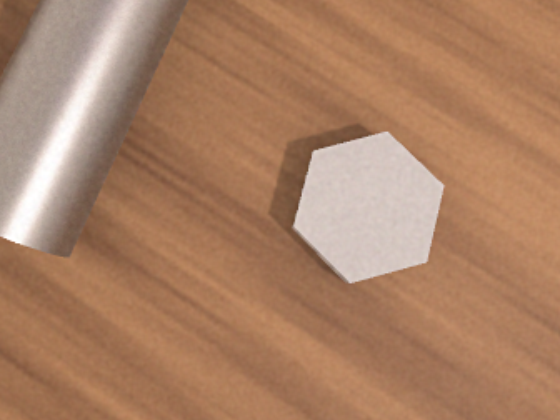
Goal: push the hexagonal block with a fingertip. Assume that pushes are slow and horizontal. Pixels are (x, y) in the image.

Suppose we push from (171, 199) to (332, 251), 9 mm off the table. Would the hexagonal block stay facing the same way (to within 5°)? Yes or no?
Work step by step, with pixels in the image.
In the image, it goes mostly right.
The center of mass is at (366, 207).
The push's line passes below the center of mass.
Pushing right, below the center of mass, turns it counterclockwise.
Answer: No
